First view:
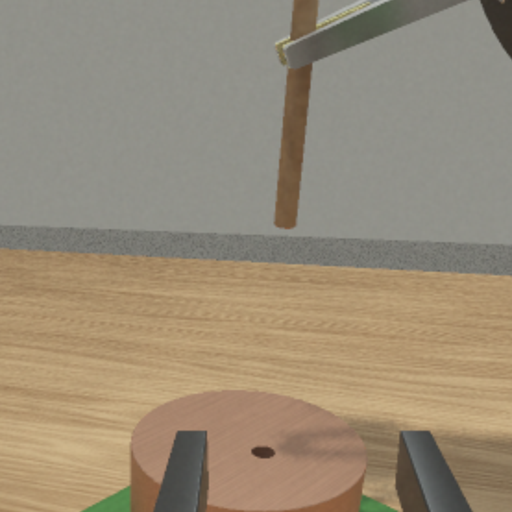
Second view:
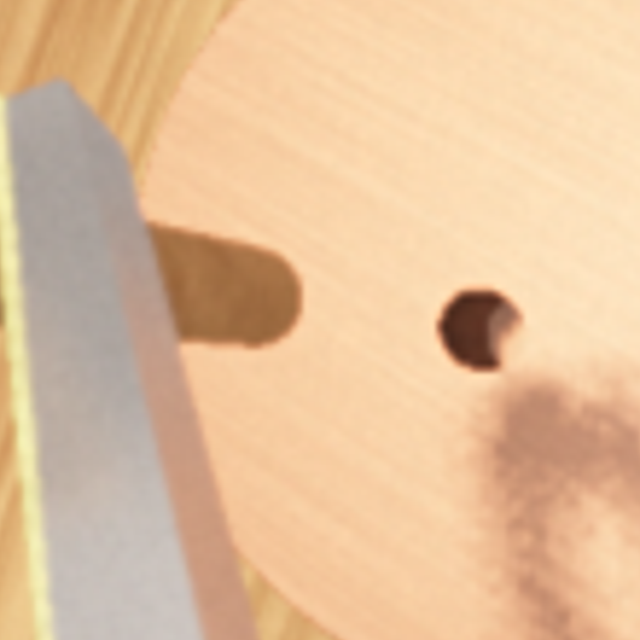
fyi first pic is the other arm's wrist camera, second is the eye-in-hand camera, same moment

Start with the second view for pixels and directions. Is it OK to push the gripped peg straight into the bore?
Yes. It's lined up and straight, so guide it straight in.
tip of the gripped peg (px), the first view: (284, 226)
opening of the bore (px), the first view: (263, 452)
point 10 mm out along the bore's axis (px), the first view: (265, 429)
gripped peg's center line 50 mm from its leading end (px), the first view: (300, 61)
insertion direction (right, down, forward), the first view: [-0.08, 0.88, 0.47]
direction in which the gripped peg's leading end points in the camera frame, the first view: [-0.08, 0.88, 0.47]
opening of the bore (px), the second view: (481, 329)
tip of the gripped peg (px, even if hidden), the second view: (255, 296)
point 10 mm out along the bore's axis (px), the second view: (462, 326)
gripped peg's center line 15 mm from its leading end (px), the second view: (192, 287)
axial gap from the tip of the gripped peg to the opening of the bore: 87 mm
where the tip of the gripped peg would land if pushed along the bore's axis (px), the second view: (480, 329)
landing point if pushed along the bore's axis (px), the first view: (263, 452)
